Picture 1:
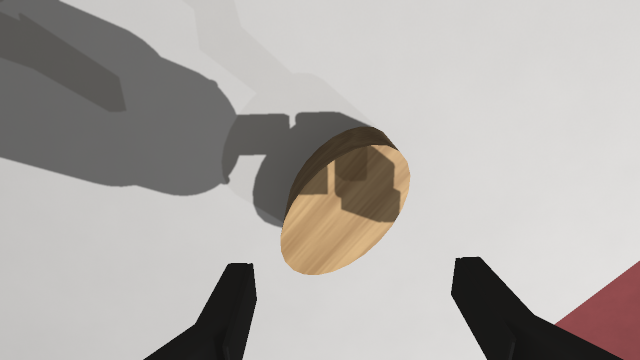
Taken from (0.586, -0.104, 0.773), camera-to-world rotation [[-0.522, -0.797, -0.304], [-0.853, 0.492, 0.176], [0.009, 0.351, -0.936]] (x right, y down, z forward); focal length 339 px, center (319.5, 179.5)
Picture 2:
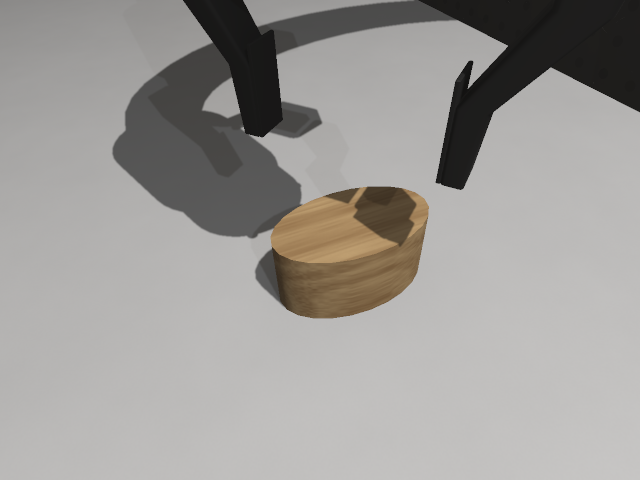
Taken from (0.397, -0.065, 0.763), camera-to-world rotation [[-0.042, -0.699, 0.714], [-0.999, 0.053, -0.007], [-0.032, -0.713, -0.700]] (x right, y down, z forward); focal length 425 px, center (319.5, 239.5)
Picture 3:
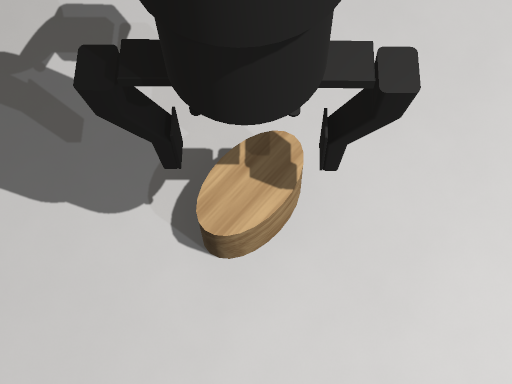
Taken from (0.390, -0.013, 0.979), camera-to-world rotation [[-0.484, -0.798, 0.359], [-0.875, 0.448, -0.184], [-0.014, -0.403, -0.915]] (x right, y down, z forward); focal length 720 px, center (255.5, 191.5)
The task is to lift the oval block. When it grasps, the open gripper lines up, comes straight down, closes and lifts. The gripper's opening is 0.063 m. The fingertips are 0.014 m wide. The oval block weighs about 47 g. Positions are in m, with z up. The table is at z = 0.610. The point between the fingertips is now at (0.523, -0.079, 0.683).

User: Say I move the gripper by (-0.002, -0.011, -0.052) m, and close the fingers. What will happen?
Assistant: A finger hits the oval block on the way in.

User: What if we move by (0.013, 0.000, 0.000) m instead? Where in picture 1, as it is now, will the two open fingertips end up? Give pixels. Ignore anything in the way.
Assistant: (231, 251) and (435, 246)

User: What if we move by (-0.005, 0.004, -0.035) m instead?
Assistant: (269, 240) and (418, 236)

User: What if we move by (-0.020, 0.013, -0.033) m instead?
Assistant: (269, 277) and (414, 274)
